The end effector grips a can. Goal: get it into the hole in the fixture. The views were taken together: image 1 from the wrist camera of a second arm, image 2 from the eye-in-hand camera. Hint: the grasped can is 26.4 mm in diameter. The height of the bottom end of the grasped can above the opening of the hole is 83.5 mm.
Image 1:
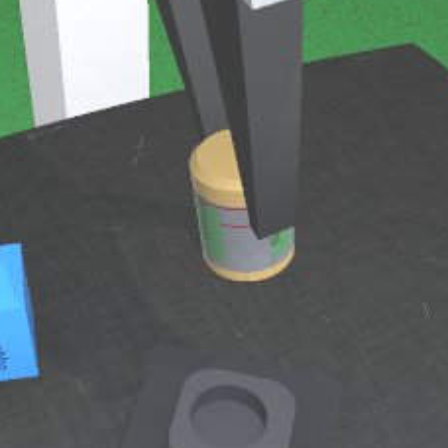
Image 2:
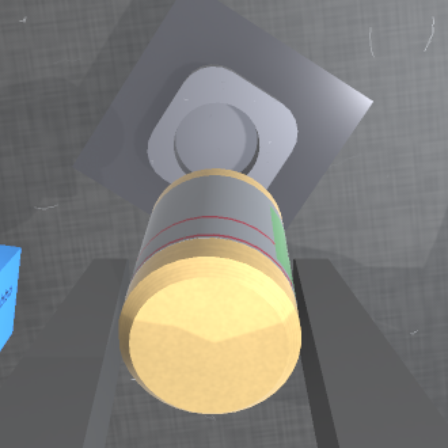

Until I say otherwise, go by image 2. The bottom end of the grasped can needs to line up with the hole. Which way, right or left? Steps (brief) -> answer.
Leading end at (216, 226), hole at (216, 145)
Gap along the axis ≈ 83.5 mm
Pushed straight in, it lands at (214, 145)
Its miss has a component of 2.5 px left
Scale that way ≈ 2.91 px/mm
Offset = 2.5 / 2.91 = 0.9 mm
So: right
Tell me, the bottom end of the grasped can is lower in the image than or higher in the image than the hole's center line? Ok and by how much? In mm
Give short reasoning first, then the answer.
Leading end at (216, 226), hole at (216, 145)
Gap along the axis ≈ 83.5 mm
Pushed straight in, it lands at (214, 145)
Its miss has a component of 0.2 px up in the image
Scale that way ≈ 2.86 px/mm
Offset = 0.2 / 2.86 = 0.1 mm
So: 0.1 mm higher
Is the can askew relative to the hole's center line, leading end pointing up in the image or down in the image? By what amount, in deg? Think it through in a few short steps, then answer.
Leading end at (216, 226)
30 mm back along its center line: (210, 319)
If it were straight, that would be at (218, 293)
The difference has a component of 27.4 px down in the image
At about 6.33 px/mm, that's 27.4 / 6.33 = 4.3 mm
Its tail end leans asin(4.3 / 30) = 8° that way, so its leading end points up in the image
So: 8 deg up
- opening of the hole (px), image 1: (228, 416)
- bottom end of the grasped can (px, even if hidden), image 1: (249, 252)
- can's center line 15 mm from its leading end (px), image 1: (245, 214)
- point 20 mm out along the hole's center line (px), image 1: (233, 385)
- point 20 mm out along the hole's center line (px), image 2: (217, 157)
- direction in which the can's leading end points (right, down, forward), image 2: [0.04, -0.26, 0.96]
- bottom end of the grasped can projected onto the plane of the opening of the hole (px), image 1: (228, 415)
